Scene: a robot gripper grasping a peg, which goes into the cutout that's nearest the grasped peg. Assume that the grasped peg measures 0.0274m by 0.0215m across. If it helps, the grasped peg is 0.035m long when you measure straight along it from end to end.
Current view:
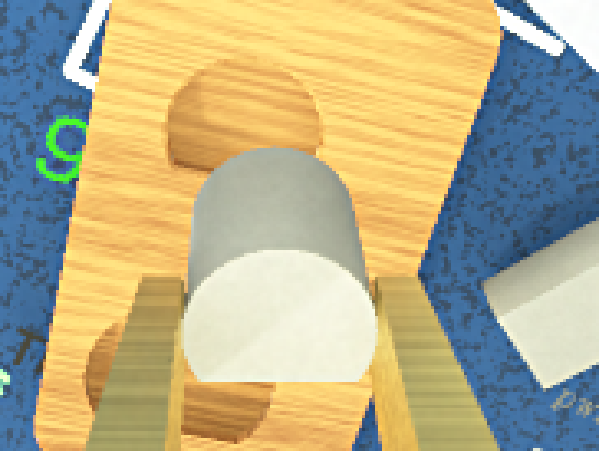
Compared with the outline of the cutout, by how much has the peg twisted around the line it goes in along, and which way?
Anticlockwise, 14°.
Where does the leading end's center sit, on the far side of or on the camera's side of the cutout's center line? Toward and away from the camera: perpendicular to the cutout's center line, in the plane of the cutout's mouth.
camera's side
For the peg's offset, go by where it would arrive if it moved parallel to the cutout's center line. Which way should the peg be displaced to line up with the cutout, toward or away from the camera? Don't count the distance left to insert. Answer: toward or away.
away
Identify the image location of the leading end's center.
(273, 223)
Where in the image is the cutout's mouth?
(244, 136)
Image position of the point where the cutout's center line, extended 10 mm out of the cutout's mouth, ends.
(244, 156)
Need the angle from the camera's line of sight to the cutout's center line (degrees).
22°
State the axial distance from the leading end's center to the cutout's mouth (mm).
42.2 mm
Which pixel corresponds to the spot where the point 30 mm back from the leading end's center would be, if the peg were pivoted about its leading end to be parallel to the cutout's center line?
(278, 317)
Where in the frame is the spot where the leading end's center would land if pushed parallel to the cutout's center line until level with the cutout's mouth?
(267, 128)
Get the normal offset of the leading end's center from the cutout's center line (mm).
5.0 mm
